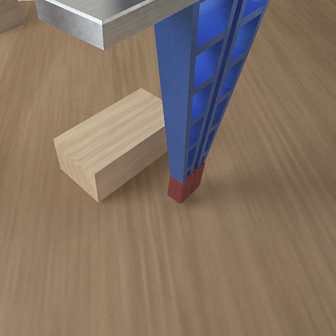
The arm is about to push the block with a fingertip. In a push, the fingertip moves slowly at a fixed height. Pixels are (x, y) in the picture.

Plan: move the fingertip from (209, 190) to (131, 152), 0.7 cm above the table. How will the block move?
It slides along with almost no turn.

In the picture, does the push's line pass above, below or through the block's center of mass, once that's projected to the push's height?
Through it

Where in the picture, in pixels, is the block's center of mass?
(121, 140)

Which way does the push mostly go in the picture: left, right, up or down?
left
